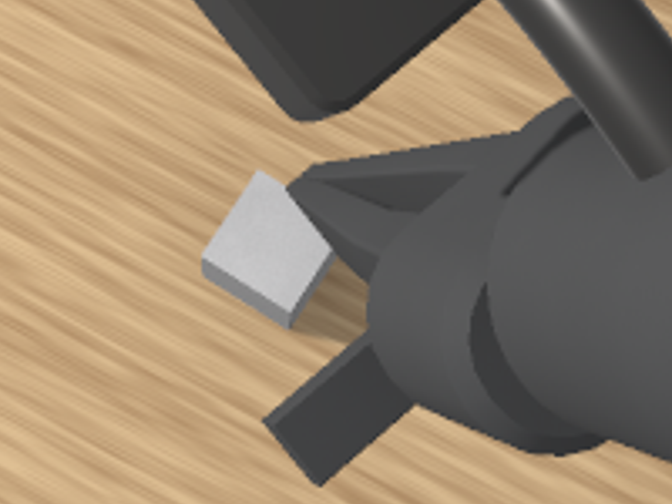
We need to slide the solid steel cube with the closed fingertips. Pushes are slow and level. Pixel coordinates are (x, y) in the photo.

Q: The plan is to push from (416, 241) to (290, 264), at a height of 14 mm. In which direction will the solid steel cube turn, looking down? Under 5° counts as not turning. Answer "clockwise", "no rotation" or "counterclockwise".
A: no rotation
